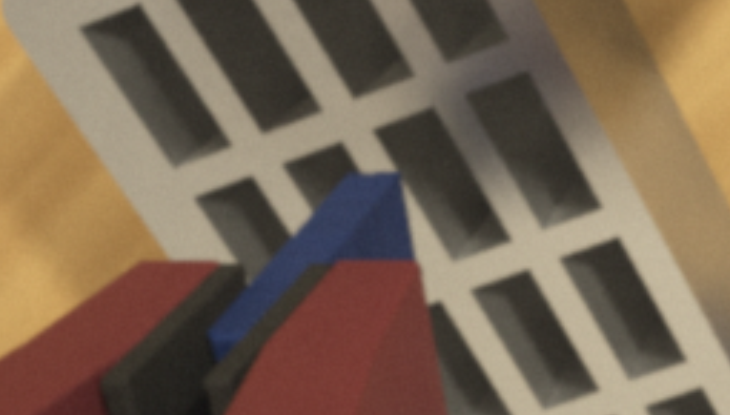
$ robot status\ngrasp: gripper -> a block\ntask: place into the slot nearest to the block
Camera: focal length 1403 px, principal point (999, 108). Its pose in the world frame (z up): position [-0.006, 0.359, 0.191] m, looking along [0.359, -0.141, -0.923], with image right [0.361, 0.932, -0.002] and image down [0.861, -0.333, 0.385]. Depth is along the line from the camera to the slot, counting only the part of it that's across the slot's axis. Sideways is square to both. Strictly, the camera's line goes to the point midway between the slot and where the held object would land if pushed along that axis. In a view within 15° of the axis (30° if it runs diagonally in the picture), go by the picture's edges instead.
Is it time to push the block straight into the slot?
Not yet. Swing the block's back end 2 deg left and 3 deg away from the camera, pivoting on its tip. Twist it 21 deg counterclockwise, as seen from its back end. Move the block 1.1 mm right and 2.3 mm towards the camera. Then push it straight in.

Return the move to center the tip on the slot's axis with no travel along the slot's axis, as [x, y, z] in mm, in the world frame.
[0.0, 2.6, 0.0]

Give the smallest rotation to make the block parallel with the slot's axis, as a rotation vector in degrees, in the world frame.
[3, -1, 0]

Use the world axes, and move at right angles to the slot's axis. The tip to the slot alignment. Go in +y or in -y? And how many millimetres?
+y, 2.6 mm

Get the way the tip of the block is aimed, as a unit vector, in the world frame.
[-0.01, -0.06, -1.00]
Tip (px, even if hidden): (388, 236)
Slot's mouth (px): (443, 186)
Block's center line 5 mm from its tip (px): (374, 255)
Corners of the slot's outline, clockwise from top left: (371, 129), (433, 106), (512, 241), (452, 262)
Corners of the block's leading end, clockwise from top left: (357, 175), (397, 174), (419, 294), (380, 295)
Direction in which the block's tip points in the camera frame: [-0.06, -0.38, 0.92]
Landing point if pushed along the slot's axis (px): (425, 192)
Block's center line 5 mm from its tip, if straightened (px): (371, 255)
